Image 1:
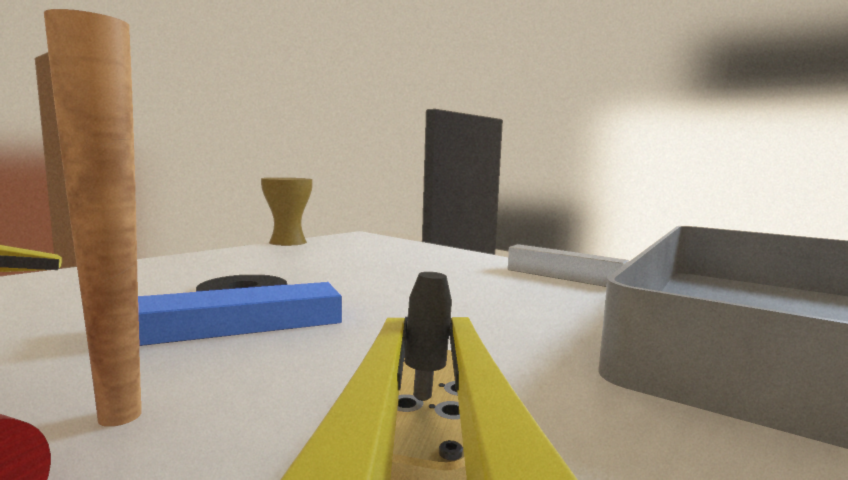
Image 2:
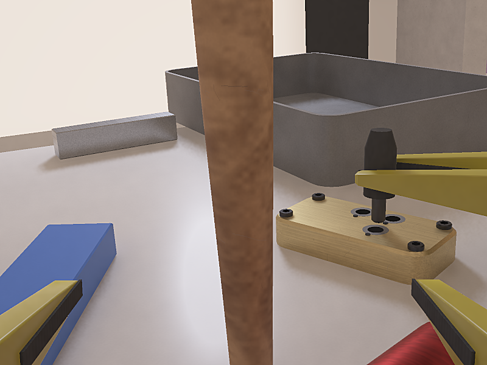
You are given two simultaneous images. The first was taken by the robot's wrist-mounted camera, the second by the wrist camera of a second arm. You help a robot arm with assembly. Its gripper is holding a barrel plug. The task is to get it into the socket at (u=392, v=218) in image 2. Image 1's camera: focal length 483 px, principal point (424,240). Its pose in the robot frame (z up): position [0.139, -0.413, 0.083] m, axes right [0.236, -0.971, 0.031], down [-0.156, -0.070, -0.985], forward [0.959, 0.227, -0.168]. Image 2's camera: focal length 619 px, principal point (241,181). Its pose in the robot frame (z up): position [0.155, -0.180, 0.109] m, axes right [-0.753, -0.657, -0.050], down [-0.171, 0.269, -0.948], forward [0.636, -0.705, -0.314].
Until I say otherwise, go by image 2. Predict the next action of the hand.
Swing the barrel plug's rear end 3° nearer to the camera, pivoting on its lower end. Shift the barrel plug 0.0056 m to the right and 0.0075 m further from the camera. Then guide it straight in.
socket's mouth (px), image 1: (452,410)
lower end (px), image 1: (422,397)
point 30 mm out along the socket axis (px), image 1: (456,308)
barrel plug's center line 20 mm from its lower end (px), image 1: (427,332)
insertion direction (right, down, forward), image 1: [-0.03, 0.99, 0.17]
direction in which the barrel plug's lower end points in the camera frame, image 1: [-0.08, 0.98, 0.17]
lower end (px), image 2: (378,221)
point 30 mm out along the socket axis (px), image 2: (394,147)
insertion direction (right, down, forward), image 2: [0.05, 0.95, 0.31]
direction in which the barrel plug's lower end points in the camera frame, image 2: [0.03, 0.96, 0.27]
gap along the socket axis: 0.0017 m
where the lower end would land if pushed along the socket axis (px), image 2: (378,225)
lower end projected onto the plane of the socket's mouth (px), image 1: (422,402)
